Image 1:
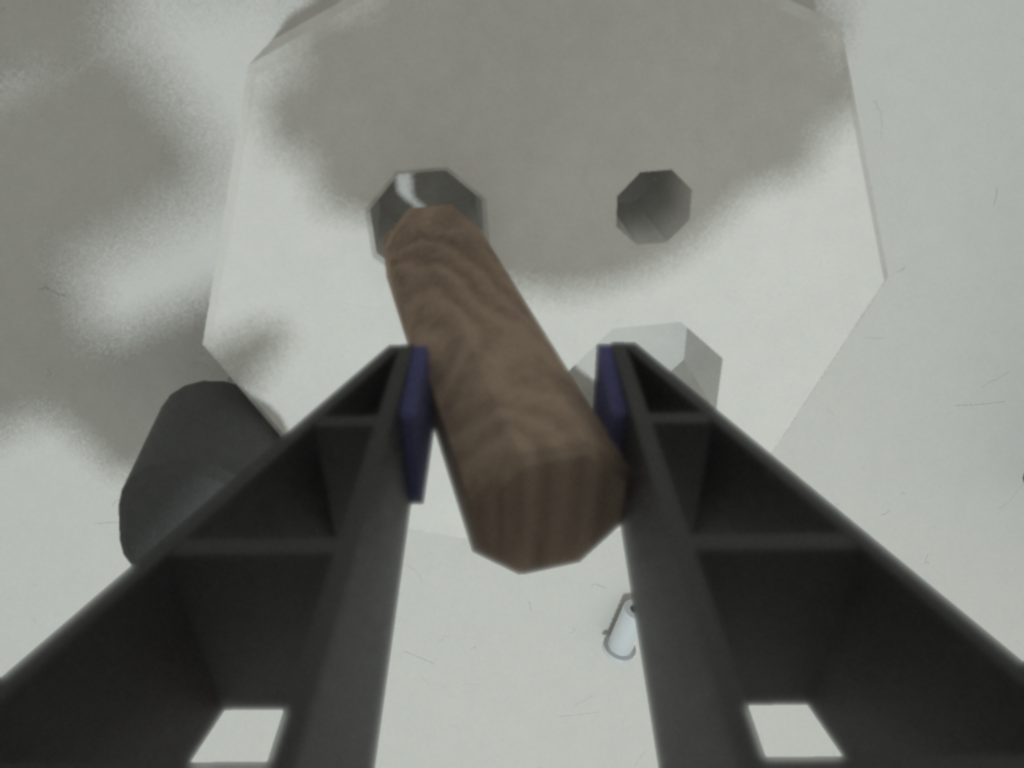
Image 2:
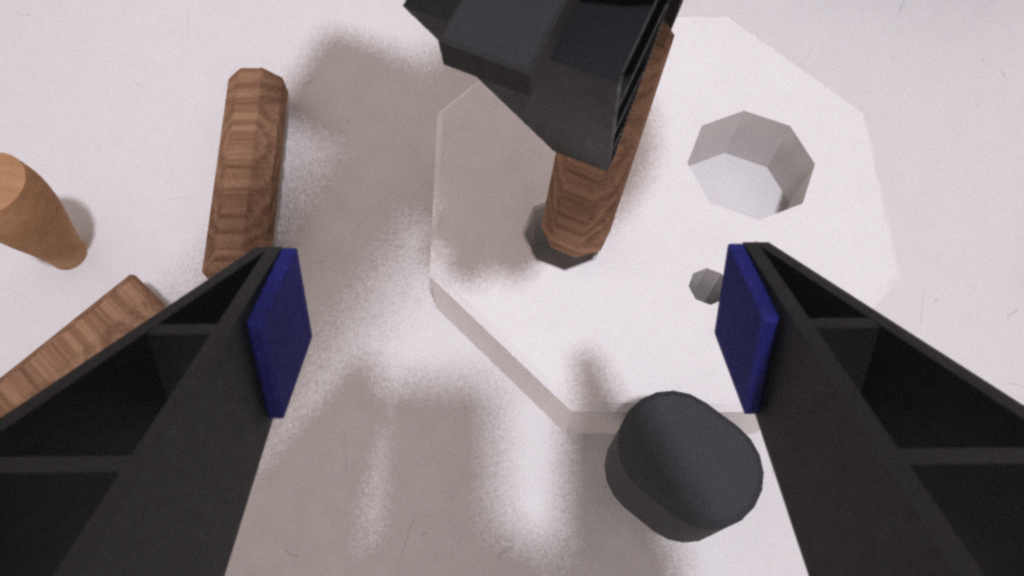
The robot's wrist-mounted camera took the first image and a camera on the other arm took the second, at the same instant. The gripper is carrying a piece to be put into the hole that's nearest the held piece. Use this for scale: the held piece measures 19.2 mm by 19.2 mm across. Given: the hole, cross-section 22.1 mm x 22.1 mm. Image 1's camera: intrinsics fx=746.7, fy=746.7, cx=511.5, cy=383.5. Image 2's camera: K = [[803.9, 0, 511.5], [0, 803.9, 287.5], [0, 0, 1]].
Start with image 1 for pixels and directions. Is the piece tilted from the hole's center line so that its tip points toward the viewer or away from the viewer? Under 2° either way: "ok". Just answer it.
ok
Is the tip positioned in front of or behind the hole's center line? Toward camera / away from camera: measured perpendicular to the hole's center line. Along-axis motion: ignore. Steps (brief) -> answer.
Image 1: tip at [432, 250], hole at [428, 228]
Image 2: tip at [575, 230], hole at [563, 232]
Let g be the gap along the axis, d the offset away from image 1's camera, and s the offset to the right in image 1
s ≈ 0.4 mm
In image 1 it looks 4.4 mm out along the axis: 0.36 g + 0.93 d = 4.4
In image 2 it looks 1.2 mm out along the axis: 0.46 g - 0.25 d + 0.85 s = 1.2
Solving: g = 3.7 mm, d = 3.3 mm
Final answer: Behind
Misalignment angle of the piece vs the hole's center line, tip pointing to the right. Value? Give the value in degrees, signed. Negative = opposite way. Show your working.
Tip at [432, 250]
50 mm back along its center line: [495, 388]
If it were straight, that would be at [442, 388]
The difference has a component of 52.6 px to the right
At about 6.96 px/mm, that's 52.6 / 6.96 = 7.6 mm
Its back end leans asin(7.6 / 50) = 9° that way, so its tip points to the left
Final answer: -9
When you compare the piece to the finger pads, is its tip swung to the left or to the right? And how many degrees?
15° left
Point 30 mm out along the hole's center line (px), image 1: [433, 294]
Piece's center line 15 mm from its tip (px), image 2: [583, 200]
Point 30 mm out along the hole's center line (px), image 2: [570, 181]
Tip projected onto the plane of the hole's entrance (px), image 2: [574, 236]
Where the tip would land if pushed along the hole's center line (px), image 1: [431, 243]
